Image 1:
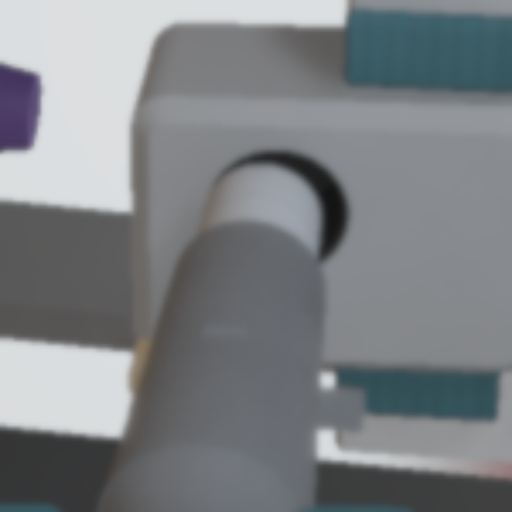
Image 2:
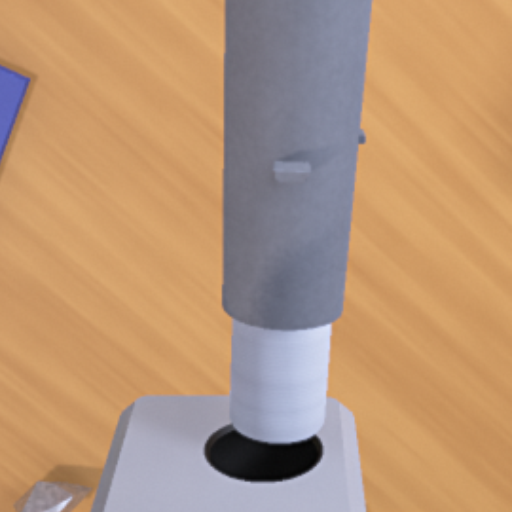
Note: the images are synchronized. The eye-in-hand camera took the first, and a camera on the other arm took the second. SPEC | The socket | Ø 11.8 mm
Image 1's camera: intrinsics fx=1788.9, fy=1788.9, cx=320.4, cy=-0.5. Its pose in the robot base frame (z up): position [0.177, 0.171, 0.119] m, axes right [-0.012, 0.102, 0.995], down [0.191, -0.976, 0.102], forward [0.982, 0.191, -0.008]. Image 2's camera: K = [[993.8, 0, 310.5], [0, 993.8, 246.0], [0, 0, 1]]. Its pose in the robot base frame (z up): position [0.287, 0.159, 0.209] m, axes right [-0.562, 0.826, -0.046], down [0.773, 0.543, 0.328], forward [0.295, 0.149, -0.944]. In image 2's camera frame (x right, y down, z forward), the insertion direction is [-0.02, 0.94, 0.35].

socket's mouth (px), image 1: (277, 214)
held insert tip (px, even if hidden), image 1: (262, 215)
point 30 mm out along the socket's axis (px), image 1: (258, 409)
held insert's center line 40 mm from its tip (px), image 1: (212, 485)
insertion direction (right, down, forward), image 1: [0.02, -0.37, 0.93]
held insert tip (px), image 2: (276, 419)
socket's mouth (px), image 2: (263, 448)
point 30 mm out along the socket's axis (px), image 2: (265, 182)
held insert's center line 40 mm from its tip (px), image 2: (296, 46)
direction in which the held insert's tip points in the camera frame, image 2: [-0.06, 0.95, 0.32]
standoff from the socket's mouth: 2.9 mm
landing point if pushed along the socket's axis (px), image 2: (276, 442)
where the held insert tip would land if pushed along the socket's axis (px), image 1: (264, 200)

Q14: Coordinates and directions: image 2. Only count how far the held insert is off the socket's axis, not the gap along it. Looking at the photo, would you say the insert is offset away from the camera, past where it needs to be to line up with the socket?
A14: Yes

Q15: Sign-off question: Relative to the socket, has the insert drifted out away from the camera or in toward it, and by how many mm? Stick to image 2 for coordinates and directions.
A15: Out away from the camera, 1.2 mm

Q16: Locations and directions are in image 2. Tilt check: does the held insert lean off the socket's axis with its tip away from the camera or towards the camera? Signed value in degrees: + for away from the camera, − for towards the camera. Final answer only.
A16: -2

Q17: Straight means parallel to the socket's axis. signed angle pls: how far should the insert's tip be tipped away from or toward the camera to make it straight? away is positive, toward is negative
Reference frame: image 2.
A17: +2°

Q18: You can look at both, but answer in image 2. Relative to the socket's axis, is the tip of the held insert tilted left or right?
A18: left

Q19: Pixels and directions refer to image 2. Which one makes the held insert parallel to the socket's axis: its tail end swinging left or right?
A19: left

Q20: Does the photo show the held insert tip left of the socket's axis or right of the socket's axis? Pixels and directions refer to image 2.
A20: right

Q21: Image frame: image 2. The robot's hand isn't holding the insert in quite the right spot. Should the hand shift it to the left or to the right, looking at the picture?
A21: It should shift it to the left.

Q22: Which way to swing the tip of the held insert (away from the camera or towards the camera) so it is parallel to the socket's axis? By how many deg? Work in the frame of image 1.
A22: towards, 2°

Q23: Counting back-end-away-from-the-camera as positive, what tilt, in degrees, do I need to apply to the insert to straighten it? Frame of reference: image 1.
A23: 2 degrees
